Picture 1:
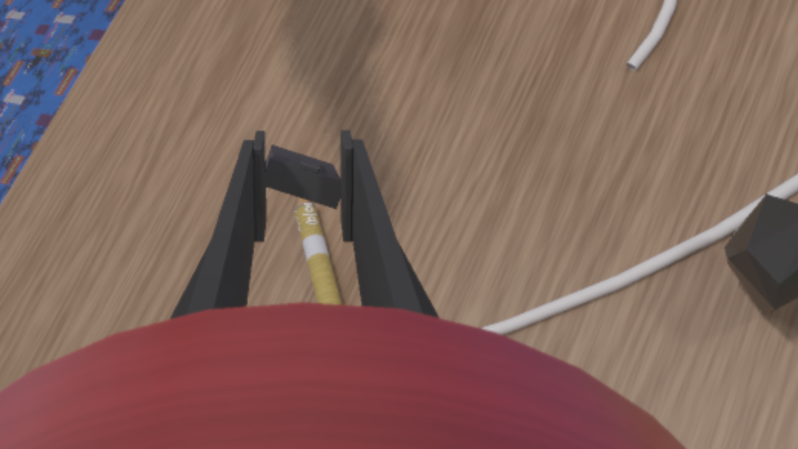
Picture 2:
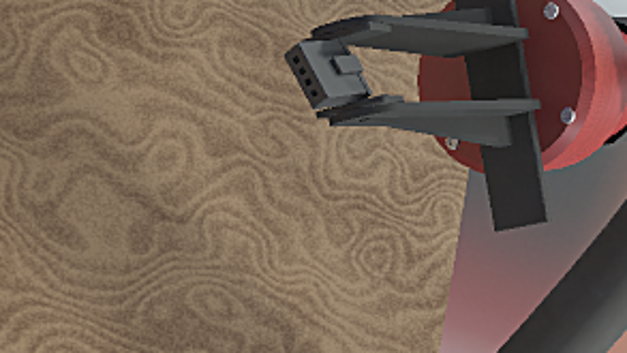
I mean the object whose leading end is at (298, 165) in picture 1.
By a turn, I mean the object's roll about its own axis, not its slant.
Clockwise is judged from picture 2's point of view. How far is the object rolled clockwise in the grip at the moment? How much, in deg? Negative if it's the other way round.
-19

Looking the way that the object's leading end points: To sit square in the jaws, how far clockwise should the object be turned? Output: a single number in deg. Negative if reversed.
-19

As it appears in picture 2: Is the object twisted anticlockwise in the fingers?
Yes
